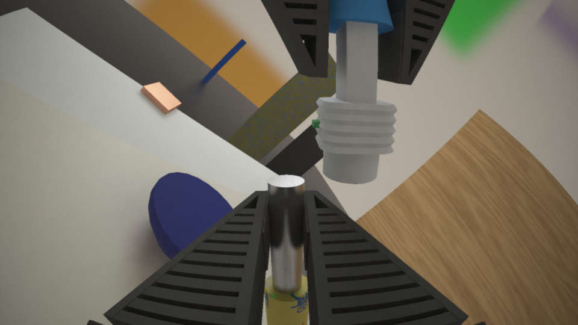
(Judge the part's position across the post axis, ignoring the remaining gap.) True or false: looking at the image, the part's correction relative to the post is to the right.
False

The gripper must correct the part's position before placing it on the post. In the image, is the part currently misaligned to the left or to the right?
To the right

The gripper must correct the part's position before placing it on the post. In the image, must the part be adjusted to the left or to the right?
To the left

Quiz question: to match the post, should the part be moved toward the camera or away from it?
Toward it

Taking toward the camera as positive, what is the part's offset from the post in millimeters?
-4.9 mm

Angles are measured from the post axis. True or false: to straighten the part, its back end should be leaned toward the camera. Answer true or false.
false

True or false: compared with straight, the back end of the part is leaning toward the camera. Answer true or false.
true
